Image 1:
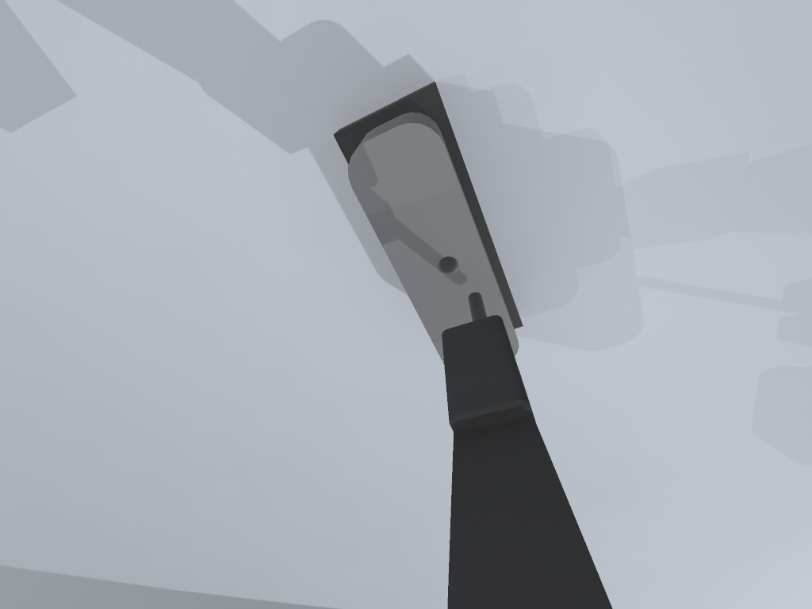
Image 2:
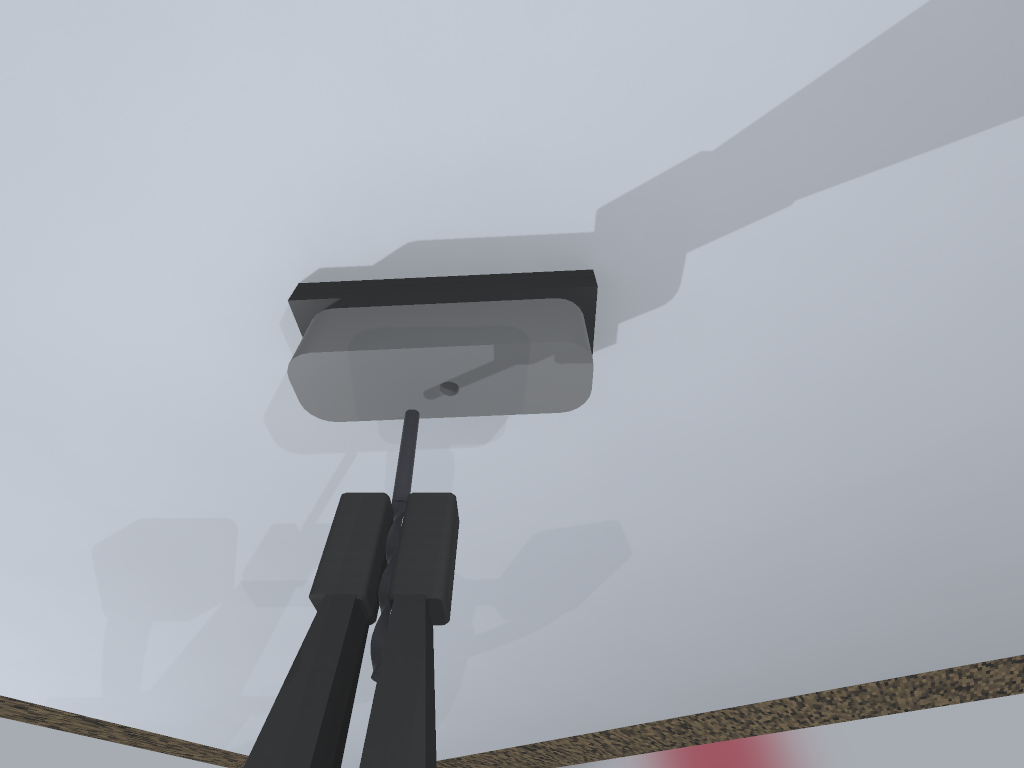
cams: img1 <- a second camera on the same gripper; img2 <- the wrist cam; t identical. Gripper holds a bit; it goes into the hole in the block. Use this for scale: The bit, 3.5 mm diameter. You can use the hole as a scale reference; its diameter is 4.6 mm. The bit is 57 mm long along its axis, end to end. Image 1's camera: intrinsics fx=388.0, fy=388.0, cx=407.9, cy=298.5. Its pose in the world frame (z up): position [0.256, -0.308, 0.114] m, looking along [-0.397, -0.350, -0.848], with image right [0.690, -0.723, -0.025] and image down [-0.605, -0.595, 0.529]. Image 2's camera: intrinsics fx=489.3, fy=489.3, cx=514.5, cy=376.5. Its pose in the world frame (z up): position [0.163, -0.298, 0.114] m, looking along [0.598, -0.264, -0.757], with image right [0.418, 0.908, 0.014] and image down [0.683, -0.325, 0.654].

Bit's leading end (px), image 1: (475,297)
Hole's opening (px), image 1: (448,265)
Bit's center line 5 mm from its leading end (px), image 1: (477,307)
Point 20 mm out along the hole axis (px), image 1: (454,309)
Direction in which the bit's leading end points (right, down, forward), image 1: [0.04, -0.49, 0.87]
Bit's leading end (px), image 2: (412,413)
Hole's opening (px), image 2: (449,389)
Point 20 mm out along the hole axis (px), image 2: (440,454)
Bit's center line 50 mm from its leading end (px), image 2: (383,632)
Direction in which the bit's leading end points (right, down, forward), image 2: [-0.06, -0.65, 0.76]
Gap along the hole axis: 0.0042 m
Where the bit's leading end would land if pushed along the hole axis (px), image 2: (414,401)
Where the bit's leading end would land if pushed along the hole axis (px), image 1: (473,289)
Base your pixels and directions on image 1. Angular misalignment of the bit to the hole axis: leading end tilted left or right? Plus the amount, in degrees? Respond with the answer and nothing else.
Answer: 0 deg
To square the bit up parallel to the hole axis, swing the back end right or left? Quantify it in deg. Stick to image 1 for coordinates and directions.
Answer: 0 deg
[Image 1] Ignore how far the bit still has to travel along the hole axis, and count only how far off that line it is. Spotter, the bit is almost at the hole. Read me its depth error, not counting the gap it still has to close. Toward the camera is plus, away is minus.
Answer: -8.1 mm
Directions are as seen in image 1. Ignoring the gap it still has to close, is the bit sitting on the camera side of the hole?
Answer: No
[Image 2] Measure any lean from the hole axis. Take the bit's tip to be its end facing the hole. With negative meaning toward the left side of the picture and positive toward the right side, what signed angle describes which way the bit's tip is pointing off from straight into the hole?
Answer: -3°
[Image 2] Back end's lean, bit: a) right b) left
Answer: a
